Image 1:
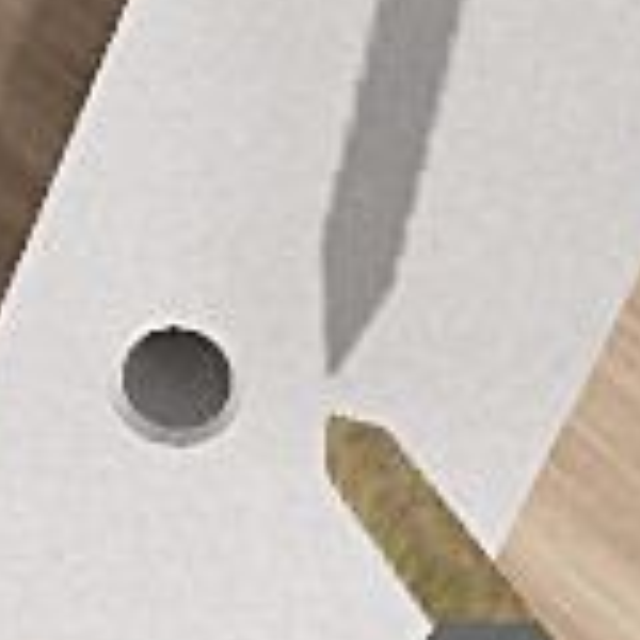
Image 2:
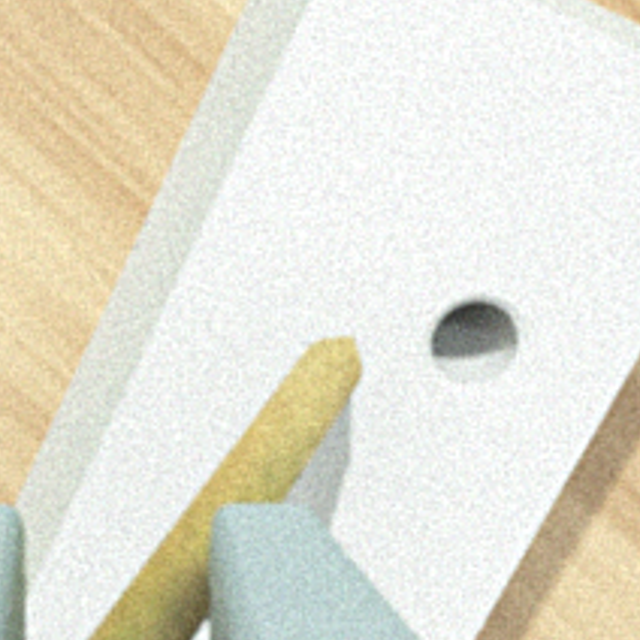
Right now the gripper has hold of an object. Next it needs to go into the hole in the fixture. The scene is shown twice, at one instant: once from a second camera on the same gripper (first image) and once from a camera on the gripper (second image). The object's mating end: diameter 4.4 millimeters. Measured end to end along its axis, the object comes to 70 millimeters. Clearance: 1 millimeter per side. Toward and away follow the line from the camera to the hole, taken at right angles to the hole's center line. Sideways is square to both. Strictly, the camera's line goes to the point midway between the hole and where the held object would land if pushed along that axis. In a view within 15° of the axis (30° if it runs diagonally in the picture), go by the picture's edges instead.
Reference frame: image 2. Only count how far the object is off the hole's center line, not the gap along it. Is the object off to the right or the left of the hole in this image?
The left
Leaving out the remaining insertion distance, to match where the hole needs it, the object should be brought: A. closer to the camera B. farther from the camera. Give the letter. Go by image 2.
B
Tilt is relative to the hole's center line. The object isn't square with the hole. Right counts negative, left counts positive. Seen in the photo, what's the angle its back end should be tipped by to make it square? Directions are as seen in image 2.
-16°
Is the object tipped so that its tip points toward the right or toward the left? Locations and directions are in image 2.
Its tip points toward the right.
